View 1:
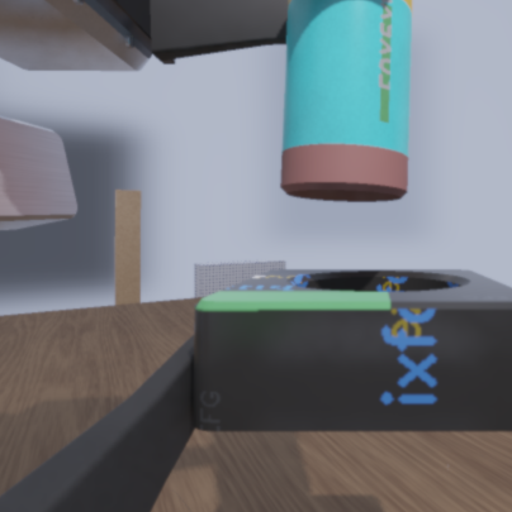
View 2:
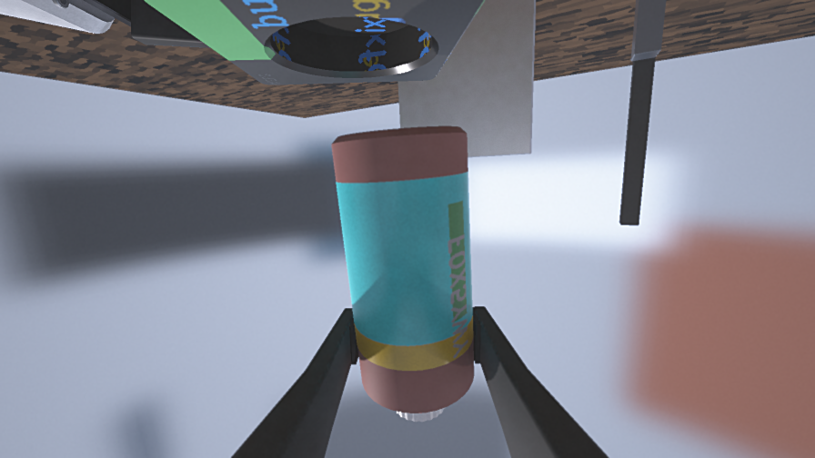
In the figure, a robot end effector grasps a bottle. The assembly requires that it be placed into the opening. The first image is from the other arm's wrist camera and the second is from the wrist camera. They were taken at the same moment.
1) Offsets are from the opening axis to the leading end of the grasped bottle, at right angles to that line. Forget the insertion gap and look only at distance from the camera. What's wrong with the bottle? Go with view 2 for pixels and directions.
Too close to the camera.

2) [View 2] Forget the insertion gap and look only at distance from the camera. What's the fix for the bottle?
Move it away from the camera.

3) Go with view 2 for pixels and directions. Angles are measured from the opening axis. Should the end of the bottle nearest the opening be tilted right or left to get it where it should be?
right

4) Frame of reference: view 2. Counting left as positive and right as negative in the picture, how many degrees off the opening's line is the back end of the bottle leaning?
-2°

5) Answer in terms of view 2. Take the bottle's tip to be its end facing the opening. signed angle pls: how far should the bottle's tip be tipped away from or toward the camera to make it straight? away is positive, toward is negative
+2°

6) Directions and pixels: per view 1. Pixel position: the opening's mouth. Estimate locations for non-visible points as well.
[378, 279]

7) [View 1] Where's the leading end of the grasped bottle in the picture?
[344, 196]

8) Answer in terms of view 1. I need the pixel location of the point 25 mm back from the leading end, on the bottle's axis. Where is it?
[346, 123]

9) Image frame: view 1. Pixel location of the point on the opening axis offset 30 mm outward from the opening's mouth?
[378, 181]

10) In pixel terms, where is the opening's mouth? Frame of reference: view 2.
[354, 55]

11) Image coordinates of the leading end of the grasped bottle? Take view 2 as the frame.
[398, 133]

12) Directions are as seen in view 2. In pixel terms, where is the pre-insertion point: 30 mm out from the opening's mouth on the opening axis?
[361, 148]

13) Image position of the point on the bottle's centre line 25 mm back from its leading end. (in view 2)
[404, 210]

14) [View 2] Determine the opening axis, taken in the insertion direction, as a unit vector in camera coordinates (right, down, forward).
[-0.05, -0.98, -0.21]

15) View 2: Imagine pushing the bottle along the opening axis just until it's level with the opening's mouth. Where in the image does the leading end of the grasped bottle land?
[394, 41]

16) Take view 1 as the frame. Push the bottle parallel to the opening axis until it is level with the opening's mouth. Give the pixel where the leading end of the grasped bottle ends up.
[344, 274]
